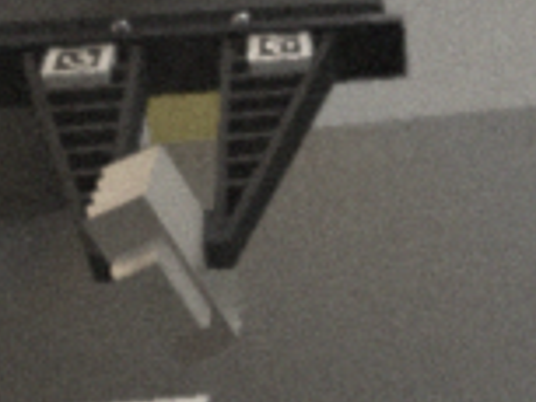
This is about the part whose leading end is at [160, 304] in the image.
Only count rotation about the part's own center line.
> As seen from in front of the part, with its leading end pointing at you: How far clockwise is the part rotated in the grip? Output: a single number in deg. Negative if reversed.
-21
